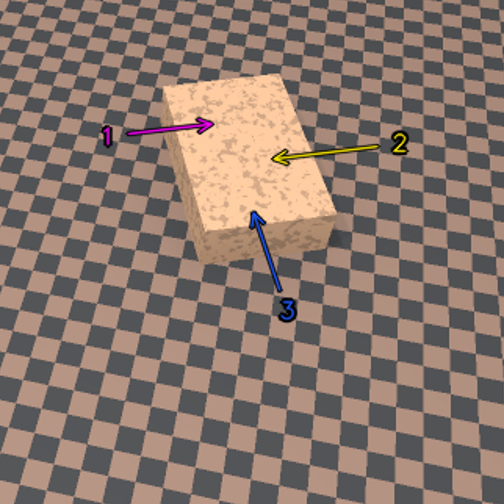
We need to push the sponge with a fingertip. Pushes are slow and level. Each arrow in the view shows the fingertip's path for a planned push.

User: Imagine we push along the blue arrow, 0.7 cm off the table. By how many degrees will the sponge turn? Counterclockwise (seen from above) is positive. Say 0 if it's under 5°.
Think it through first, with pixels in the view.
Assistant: The push goes from [279, 290] to [253, 213].
In the view, it goes mostly up.
The center of mass is at [241, 164]. Projected to the push's height, it's at [239, 172].
The push's line passes through the center of mass.
Pushing up, through the center of mass, slides it with almost no turn.
Answer: 0
